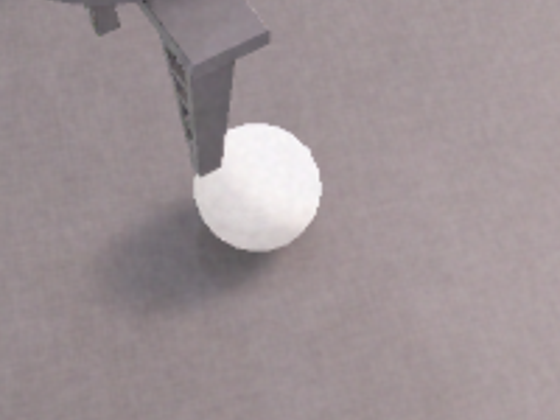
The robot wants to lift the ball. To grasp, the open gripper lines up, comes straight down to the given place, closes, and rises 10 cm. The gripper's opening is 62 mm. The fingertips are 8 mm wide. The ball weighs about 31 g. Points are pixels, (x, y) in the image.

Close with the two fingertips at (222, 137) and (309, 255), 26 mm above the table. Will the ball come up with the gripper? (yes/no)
yes
